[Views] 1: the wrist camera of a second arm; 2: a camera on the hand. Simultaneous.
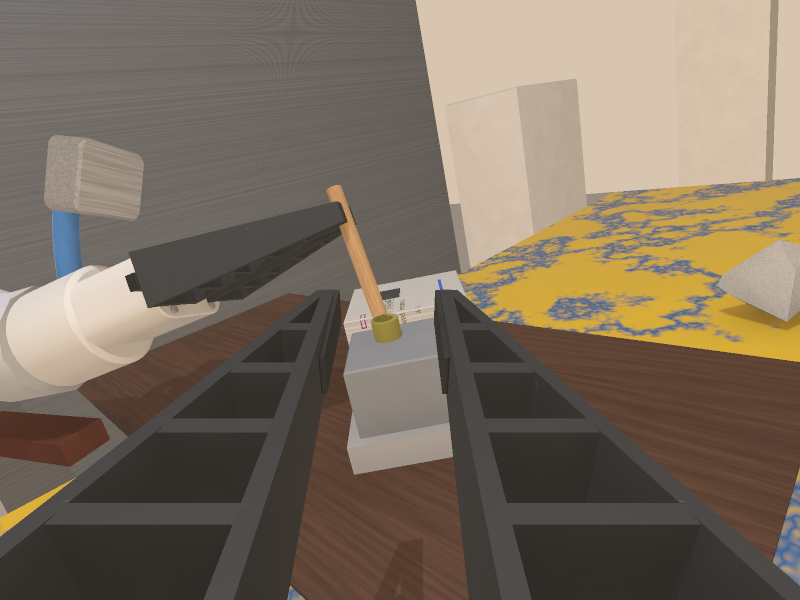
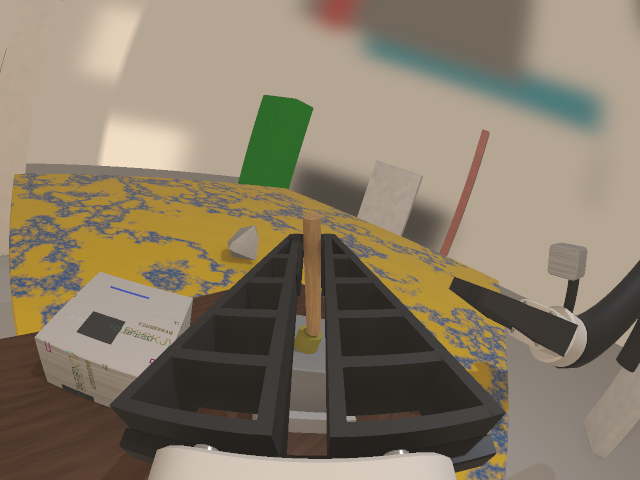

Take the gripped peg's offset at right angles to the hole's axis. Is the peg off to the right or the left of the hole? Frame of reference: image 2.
It's off to the right.
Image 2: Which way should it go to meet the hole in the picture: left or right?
Left
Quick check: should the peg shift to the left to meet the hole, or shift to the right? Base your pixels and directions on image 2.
It should shift to the left.
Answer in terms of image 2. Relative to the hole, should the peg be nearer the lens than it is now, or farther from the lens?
Farther
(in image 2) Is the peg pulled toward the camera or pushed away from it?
pulled
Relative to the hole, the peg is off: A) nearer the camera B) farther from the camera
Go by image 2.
A
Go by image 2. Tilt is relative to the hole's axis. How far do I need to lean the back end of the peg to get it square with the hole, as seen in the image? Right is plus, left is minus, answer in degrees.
14°
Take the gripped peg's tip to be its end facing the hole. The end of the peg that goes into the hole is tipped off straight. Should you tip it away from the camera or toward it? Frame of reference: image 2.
toward
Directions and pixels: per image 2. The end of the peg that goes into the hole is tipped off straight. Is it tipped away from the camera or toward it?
away
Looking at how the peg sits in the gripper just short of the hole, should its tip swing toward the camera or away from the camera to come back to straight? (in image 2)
Its tip should swing 16° toward the camera.
